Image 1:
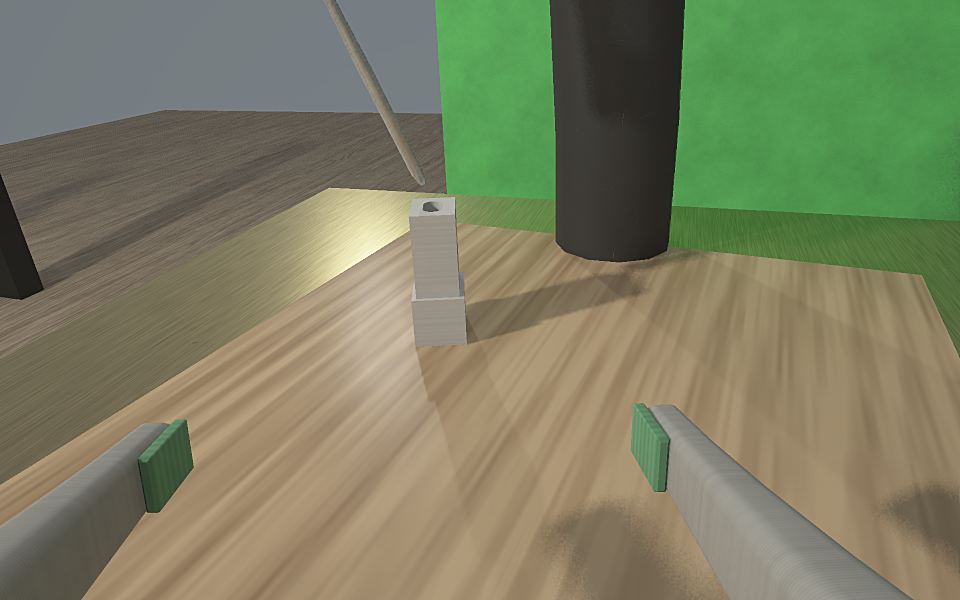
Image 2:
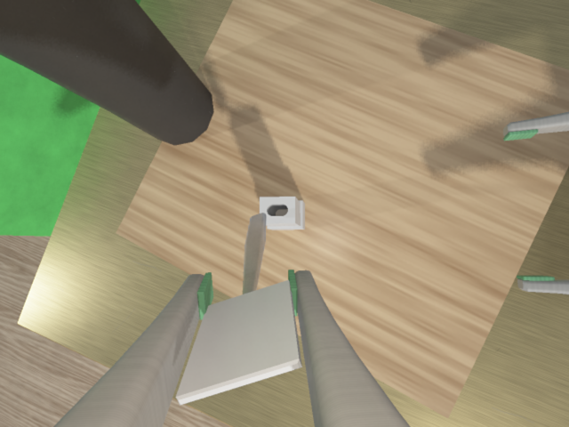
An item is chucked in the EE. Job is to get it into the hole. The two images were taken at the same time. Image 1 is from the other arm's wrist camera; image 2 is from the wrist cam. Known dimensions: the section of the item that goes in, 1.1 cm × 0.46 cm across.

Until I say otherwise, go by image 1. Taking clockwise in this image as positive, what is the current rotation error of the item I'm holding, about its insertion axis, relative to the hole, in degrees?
-17.3°
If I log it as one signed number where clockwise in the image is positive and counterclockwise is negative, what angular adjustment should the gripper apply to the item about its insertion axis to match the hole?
17.3°
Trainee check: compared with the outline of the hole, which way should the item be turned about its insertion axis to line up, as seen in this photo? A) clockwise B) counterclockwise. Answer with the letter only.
A
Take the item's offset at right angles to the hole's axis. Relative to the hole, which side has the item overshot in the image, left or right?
Left
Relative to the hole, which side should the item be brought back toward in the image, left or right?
Right
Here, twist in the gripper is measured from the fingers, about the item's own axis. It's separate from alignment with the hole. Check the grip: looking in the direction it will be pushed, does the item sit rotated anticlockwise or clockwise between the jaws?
It sits rotated anticlockwise between the jaws.
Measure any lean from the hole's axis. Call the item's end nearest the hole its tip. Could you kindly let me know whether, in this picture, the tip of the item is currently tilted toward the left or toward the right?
The tip is tilted toward the right.
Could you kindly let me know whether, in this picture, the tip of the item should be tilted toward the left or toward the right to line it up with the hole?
The tip should be tilted toward the left.
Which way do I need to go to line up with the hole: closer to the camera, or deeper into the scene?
Closer to the camera.
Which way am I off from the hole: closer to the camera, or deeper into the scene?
Deeper into the scene.
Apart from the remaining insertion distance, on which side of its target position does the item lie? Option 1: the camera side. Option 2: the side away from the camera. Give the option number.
2
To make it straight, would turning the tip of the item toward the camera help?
Yes
